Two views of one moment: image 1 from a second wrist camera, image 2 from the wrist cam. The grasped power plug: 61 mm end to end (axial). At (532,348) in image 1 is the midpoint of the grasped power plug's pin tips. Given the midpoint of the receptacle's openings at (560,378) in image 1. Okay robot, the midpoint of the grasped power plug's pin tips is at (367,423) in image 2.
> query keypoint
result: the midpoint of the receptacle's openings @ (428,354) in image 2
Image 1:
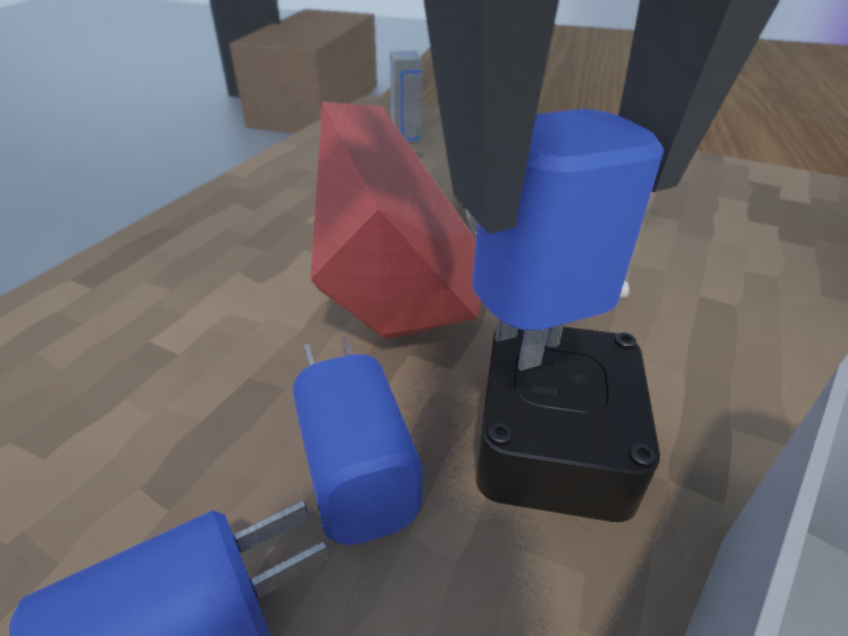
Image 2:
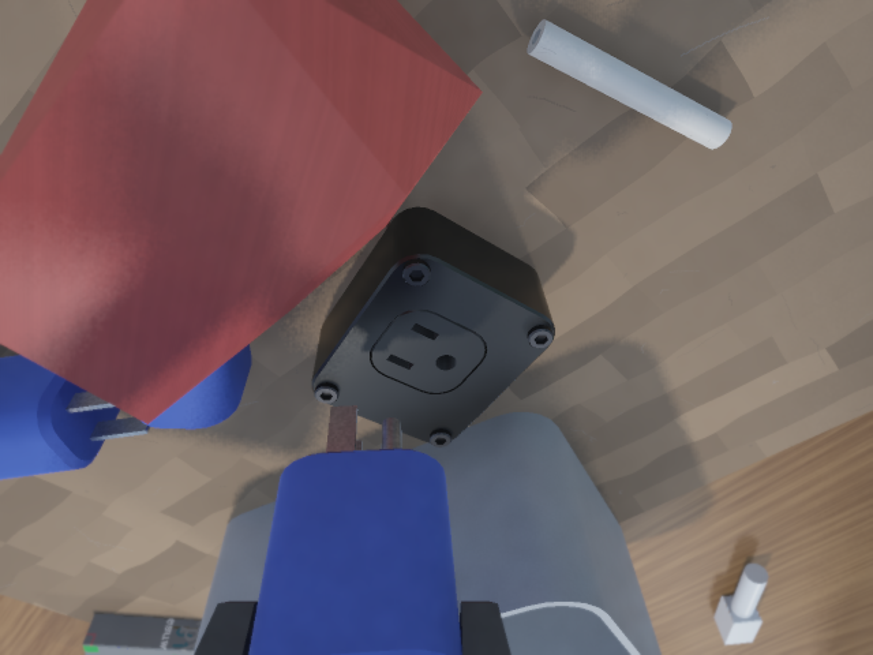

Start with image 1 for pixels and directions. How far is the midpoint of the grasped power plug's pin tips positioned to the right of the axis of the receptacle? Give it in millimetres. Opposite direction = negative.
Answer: -9.7
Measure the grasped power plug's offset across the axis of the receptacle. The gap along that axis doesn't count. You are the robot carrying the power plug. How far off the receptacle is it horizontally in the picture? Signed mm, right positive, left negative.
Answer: -9.7 mm
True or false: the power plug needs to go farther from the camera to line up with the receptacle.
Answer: True
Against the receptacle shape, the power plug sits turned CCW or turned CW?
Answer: CCW
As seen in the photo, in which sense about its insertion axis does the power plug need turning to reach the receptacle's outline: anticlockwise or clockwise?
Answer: clockwise
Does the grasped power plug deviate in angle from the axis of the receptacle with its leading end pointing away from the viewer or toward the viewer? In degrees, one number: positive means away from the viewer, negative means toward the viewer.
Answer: -2
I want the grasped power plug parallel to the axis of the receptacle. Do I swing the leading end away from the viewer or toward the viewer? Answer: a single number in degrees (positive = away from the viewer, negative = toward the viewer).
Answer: 2
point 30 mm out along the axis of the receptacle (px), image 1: (578,303)
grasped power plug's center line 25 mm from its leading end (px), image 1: (547,273)
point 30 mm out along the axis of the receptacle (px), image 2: (432,440)
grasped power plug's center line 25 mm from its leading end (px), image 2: (364,511)
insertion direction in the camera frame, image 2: [-0.04, -0.64, 0.77]
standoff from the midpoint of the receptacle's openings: 21.2 mm
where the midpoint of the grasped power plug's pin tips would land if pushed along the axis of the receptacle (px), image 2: (371,365)
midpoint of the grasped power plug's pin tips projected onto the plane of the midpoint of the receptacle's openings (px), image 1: (523,399)
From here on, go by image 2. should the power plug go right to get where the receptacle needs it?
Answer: yes
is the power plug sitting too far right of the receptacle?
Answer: no
